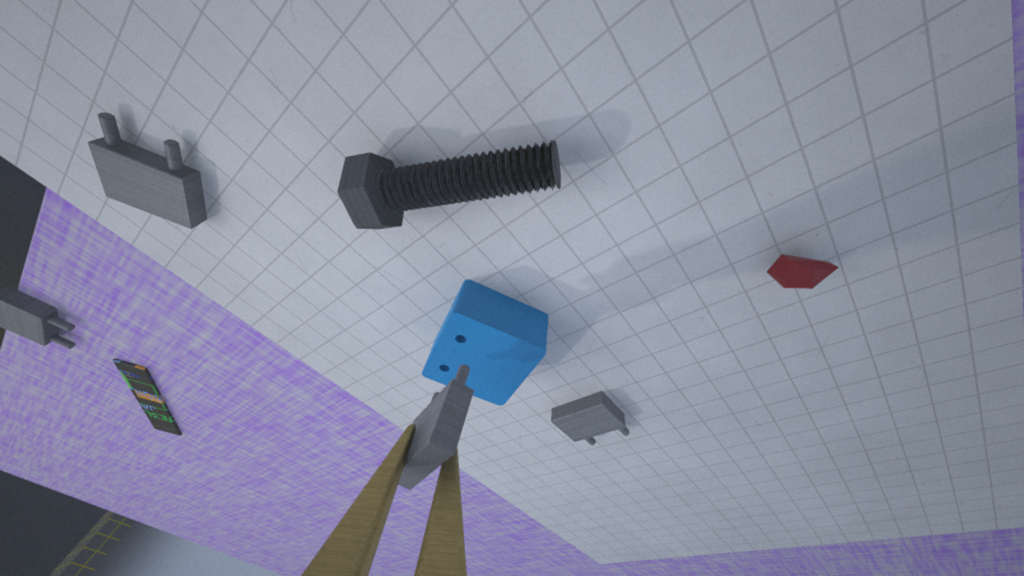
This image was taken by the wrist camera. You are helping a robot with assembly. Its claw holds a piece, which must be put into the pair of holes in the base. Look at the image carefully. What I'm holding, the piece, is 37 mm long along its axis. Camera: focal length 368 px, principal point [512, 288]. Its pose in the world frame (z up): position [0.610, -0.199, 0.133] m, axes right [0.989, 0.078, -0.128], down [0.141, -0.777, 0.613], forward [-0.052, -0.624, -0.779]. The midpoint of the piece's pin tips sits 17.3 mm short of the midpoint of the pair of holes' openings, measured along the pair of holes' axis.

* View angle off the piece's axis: 53°
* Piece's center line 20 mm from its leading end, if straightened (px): [437, 424]

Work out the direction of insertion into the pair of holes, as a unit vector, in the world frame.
[0.00, 0.00, -1.00]
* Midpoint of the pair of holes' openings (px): [452, 354]

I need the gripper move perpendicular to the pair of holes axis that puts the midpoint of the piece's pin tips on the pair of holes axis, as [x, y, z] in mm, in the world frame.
[-4.3, -3.4, 0.0]

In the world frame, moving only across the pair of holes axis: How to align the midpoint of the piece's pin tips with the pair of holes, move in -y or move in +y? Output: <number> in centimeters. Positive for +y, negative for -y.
-0.34

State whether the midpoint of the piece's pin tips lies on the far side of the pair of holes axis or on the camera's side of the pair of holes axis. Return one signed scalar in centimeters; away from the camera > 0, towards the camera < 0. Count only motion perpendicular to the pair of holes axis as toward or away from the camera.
-0.43

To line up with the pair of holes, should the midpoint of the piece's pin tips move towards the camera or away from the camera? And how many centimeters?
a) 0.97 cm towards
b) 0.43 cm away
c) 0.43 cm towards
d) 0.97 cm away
b
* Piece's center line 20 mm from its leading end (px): [435, 423]

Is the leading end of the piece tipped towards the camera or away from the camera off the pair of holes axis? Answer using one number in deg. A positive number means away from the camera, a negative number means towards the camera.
+2

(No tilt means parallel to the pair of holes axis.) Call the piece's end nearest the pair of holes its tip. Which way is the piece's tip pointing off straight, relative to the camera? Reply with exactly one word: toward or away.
away

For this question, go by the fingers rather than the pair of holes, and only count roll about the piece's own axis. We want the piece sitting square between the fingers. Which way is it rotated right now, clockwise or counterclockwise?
Right now it's rotated clockwise, by 29°.

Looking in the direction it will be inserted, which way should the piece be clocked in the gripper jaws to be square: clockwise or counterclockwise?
Counterclockwise
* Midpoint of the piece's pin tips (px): [451, 381]

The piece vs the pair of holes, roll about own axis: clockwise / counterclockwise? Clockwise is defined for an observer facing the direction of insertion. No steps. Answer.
Clockwise

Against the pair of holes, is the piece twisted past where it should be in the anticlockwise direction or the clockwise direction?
clockwise
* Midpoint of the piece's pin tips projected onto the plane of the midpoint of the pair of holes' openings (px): [461, 350]
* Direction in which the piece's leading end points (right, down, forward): [0.16, -0.57, 0.80]
